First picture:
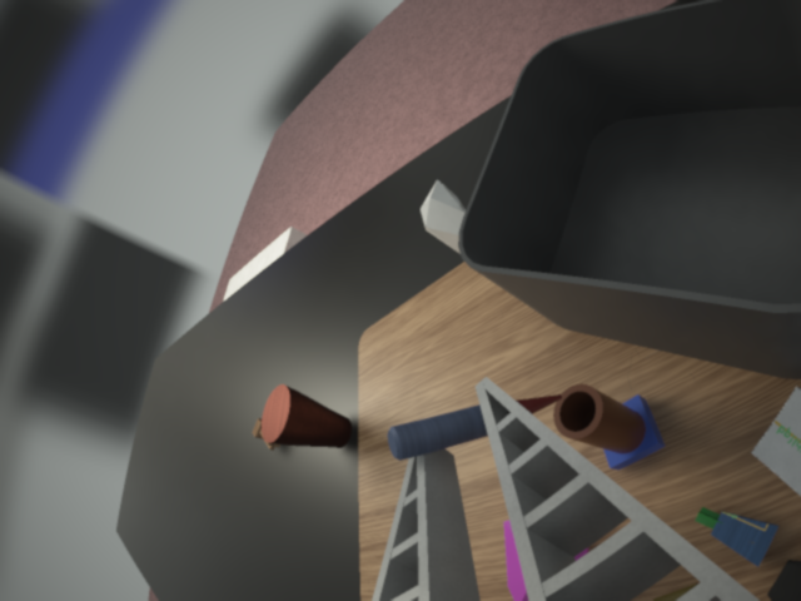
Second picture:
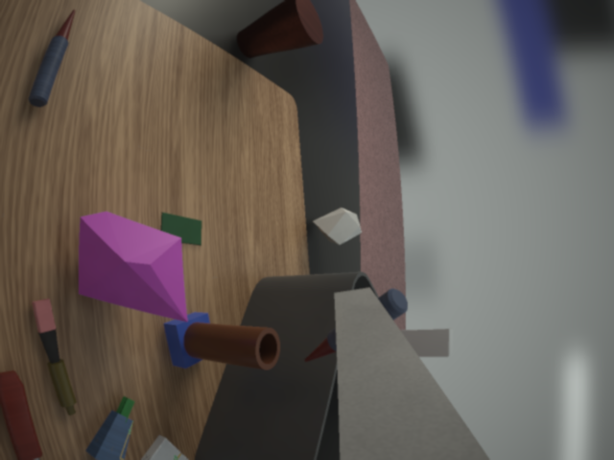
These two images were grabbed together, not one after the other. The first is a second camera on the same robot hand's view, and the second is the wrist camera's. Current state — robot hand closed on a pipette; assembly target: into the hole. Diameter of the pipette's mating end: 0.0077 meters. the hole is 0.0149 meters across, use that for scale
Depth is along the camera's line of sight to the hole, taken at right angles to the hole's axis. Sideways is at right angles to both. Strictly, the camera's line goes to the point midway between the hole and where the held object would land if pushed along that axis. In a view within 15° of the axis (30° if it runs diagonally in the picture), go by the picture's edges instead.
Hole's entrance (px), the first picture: (577, 411)
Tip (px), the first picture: (560, 396)
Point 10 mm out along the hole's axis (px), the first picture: (564, 405)
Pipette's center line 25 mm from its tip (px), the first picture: (494, 417)
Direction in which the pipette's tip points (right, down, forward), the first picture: [0.94, -0.14, 0.32]
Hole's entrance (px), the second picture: (268, 348)
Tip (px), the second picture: (305, 360)
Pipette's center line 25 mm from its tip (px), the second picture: (341, 338)
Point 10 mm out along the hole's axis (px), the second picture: (286, 350)
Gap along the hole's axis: 20 mm
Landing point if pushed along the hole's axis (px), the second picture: (268, 356)
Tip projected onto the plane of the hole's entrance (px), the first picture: (586, 408)
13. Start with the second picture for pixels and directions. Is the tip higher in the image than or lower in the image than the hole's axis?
Lower
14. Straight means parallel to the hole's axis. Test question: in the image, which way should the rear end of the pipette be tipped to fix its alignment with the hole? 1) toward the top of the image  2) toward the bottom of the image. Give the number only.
2
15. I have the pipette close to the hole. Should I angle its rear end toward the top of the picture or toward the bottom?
Bottom
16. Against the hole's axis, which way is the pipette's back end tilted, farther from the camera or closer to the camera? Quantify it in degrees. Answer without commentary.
27° closer
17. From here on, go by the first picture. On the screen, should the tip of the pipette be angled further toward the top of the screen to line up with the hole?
No
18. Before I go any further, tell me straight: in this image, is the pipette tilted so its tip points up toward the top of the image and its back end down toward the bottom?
Yes
